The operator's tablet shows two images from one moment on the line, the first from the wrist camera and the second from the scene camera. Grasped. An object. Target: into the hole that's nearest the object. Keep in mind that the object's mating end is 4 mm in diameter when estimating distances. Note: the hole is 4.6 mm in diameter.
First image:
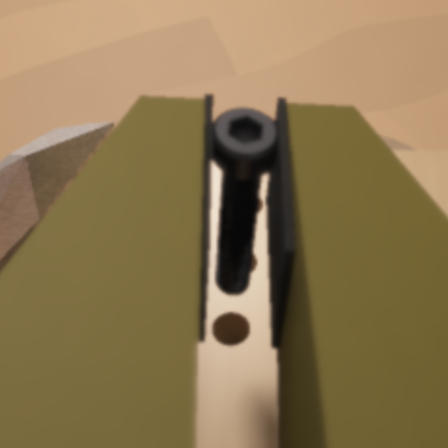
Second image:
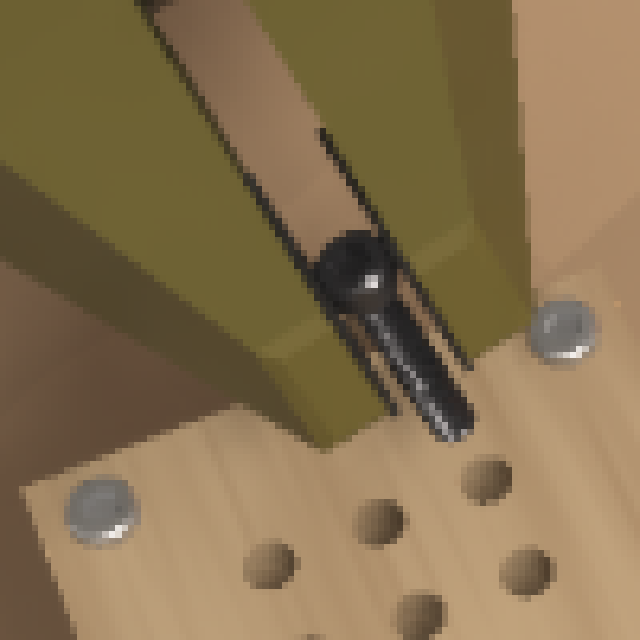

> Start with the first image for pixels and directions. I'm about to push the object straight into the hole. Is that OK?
No. Tilt the object's back end 9° left and 8° away from the camera, pivoting on its leading end. Shift the object 1.3 mm left and 1.0 mm away from the camera. Then guide it straight in.
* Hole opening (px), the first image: (230, 328)
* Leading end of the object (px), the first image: (232, 281)
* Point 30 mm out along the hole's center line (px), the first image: (189, 144)
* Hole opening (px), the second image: (486, 479)
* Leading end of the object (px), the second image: (454, 423)
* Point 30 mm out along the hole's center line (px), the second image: (447, 293)
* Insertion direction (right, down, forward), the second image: [0.02, 0.59, 0.81]
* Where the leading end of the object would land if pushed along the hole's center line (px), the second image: (466, 481)
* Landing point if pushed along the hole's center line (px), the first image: (243, 334)
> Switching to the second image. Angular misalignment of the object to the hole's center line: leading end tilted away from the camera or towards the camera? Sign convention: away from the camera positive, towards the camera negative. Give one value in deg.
-3
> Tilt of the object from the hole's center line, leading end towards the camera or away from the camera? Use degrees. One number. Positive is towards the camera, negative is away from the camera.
+3
